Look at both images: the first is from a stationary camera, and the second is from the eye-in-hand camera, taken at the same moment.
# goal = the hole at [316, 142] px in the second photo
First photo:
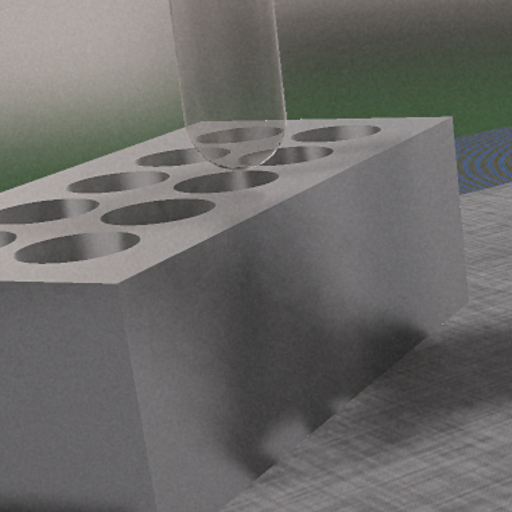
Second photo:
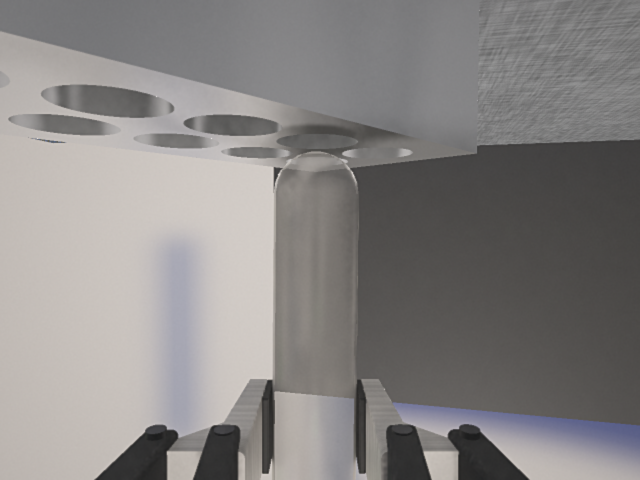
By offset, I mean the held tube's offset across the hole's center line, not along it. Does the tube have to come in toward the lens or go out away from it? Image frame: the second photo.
out
